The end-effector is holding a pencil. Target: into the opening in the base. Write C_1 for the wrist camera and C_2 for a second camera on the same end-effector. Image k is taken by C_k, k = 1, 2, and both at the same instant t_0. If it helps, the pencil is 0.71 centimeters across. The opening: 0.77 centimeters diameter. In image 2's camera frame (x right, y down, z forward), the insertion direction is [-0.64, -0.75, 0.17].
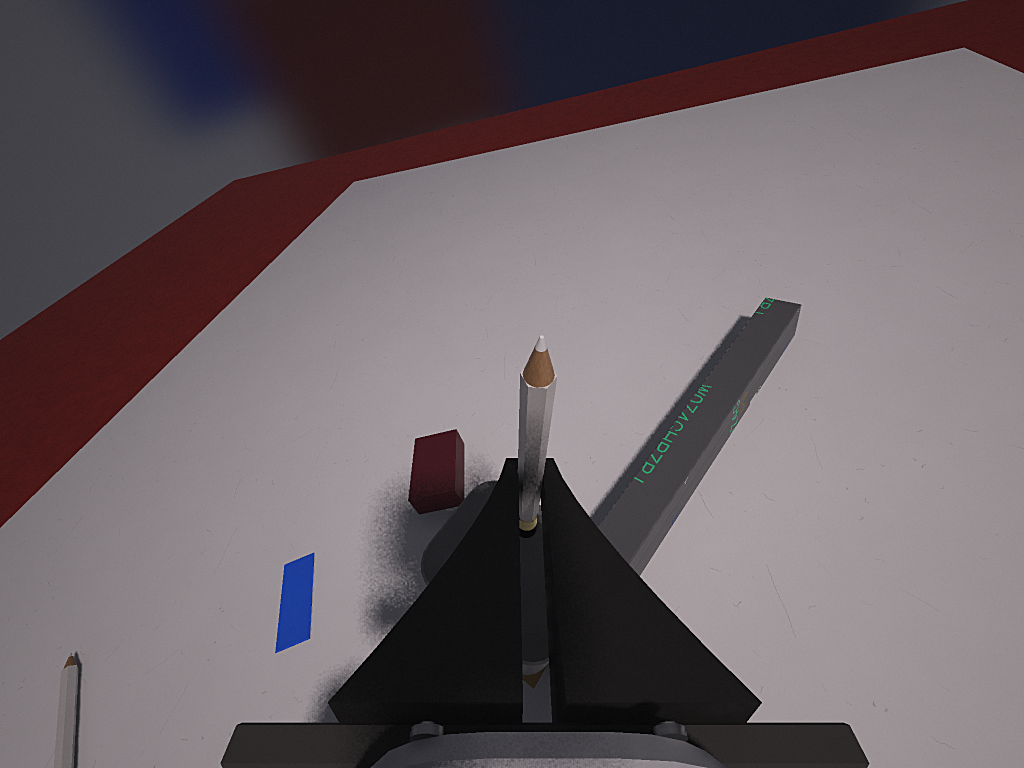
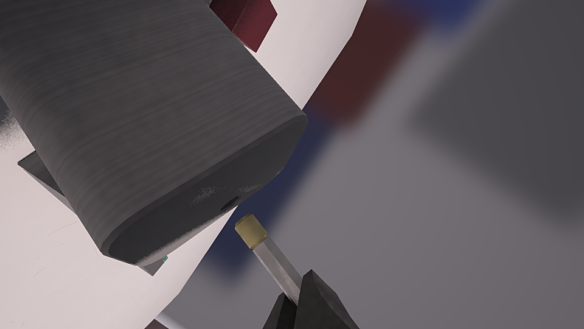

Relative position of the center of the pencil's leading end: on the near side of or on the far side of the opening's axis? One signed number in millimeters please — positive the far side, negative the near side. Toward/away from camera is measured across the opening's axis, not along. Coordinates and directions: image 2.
0.0
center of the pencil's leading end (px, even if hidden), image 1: (526,521)
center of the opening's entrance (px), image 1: (526,526)
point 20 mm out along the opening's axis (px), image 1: (527,507)
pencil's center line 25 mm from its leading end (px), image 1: (528,494)
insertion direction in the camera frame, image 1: [0.00, 0.58, 0.82]
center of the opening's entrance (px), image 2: (230,203)
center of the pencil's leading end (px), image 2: (242,219)
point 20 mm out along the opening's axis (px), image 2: (269,254)
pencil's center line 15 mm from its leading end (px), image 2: (271,257)
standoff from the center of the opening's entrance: 6.2 mm
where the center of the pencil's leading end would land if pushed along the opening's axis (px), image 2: (230,203)
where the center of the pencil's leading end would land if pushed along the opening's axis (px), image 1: (526,526)
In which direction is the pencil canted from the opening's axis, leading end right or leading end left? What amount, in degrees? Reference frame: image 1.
0°
